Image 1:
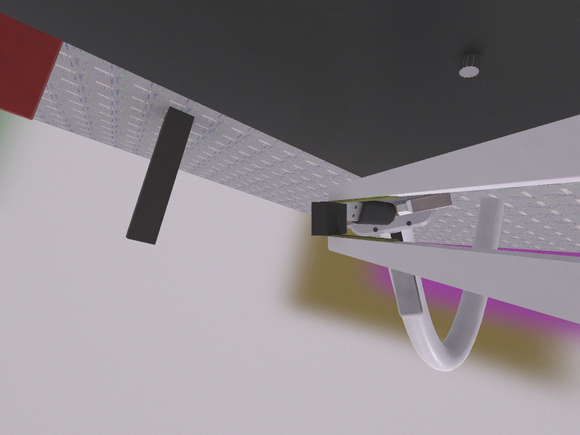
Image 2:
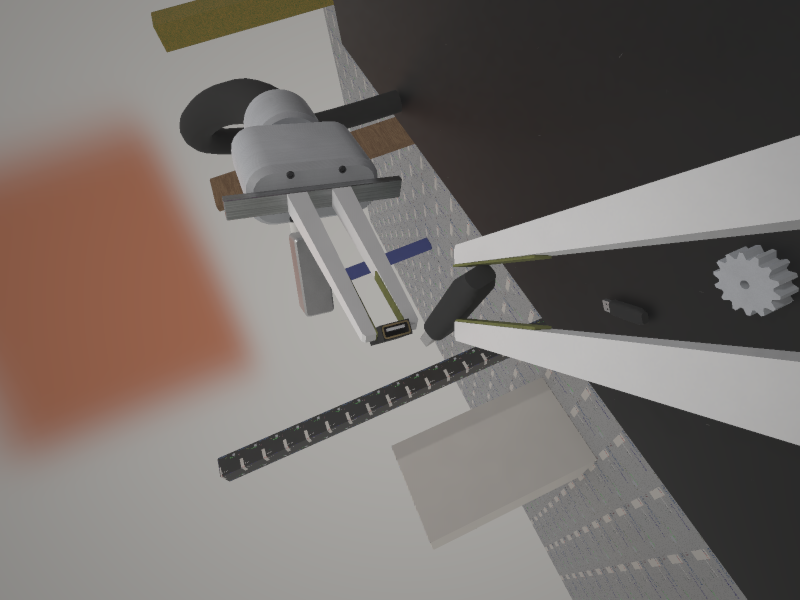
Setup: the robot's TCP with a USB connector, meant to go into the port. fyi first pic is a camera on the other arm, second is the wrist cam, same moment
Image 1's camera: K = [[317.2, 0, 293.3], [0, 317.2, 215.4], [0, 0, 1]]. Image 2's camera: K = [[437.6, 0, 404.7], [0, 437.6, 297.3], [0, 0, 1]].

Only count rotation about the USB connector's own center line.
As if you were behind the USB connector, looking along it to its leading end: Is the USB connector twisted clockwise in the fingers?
no
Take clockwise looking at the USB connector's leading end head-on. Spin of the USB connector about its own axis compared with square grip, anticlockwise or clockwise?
clockwise
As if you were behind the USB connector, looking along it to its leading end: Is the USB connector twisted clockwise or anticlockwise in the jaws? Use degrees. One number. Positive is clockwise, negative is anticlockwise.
-31
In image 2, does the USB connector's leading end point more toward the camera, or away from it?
away
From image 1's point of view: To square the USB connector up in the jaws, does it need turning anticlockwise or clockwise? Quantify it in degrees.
anticlockwise, 31°
